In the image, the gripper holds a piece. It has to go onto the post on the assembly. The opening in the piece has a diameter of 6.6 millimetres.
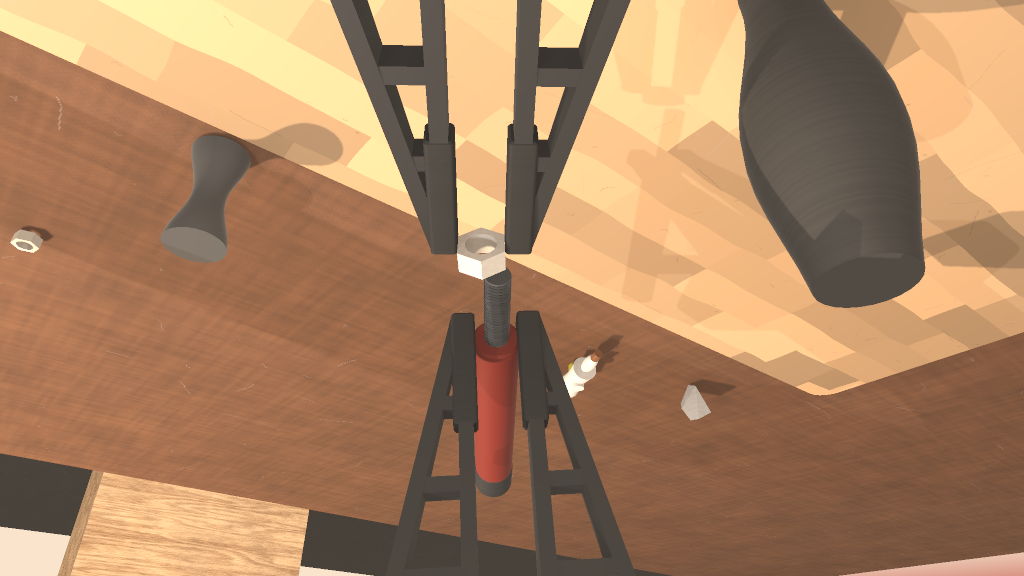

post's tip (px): x=497, y=275
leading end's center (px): x=482, y=263
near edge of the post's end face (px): x=497, y=285
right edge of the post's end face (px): x=511, y=275
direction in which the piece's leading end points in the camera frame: [0.03, 0.74, 0.68]
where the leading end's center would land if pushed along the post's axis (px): x=482, y=269
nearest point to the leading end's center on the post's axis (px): x=497, y=268
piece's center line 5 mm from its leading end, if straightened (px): x=482, y=246
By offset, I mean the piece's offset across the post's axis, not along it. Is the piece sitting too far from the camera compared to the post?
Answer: Yes
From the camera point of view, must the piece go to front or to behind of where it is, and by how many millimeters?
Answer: To front, 1.4 mm
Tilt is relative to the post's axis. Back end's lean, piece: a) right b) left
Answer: b
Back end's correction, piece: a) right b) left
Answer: a
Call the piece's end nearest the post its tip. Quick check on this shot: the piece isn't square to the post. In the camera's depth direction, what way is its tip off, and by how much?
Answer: Toward the camera, 8°
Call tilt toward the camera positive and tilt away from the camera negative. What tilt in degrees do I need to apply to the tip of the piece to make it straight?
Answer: -8°
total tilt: 8°
